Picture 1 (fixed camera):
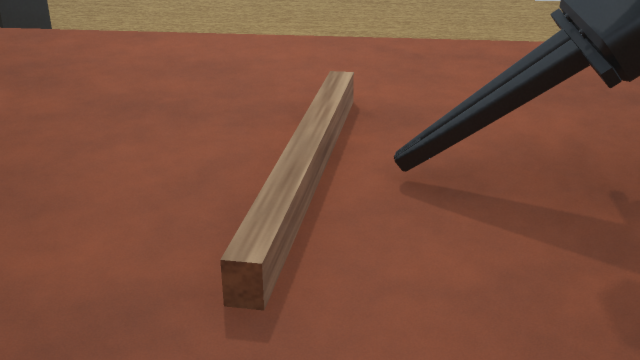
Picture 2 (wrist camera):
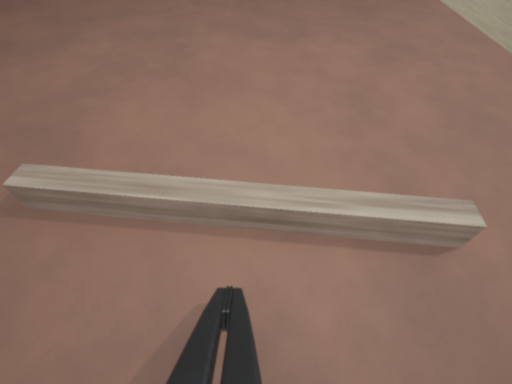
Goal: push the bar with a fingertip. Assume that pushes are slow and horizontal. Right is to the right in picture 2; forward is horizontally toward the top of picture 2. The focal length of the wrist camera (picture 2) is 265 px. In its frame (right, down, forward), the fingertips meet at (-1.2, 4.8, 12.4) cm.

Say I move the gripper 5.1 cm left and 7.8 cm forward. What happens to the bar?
It slides, and turns clockwise by about 10° (seen from above).

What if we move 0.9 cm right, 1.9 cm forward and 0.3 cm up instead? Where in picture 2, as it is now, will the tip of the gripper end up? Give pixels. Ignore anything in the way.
(249, 254)

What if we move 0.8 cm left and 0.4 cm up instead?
(211, 291)
